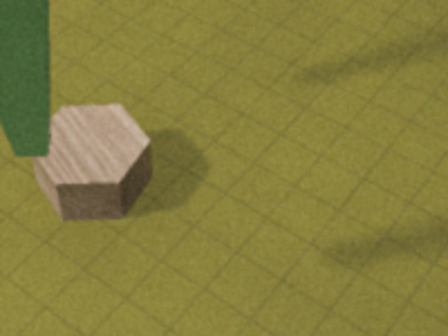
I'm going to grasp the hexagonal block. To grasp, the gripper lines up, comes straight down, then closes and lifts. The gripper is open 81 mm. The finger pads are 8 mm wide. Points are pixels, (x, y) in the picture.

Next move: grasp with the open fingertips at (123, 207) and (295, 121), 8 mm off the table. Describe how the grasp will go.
A finger hits the hexagonal block on the way in.
